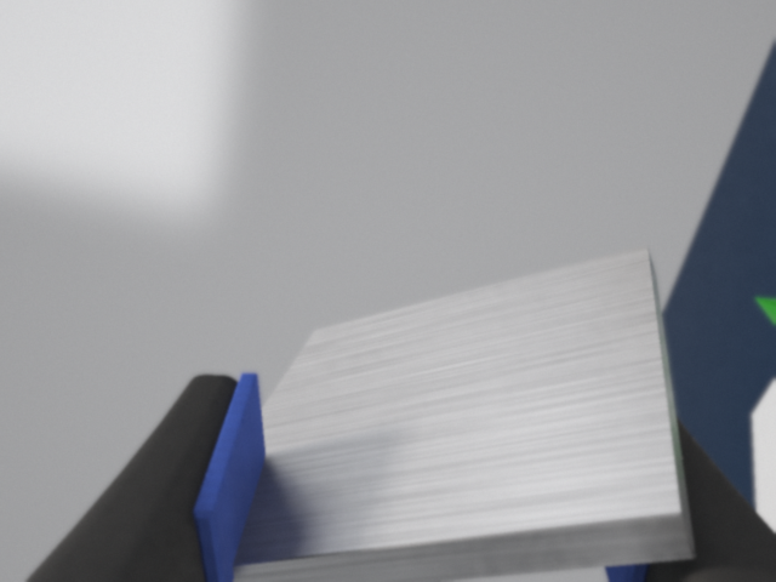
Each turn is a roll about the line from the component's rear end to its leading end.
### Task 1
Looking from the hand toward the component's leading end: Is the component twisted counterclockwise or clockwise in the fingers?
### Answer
Counterclockwise
